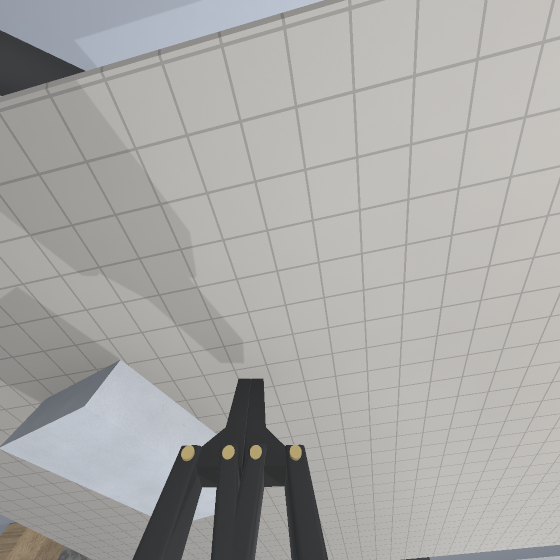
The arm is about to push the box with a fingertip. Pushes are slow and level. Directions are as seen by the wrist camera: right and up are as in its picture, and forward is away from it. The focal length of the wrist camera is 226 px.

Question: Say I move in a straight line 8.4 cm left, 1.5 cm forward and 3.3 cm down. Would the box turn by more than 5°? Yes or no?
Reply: Yes
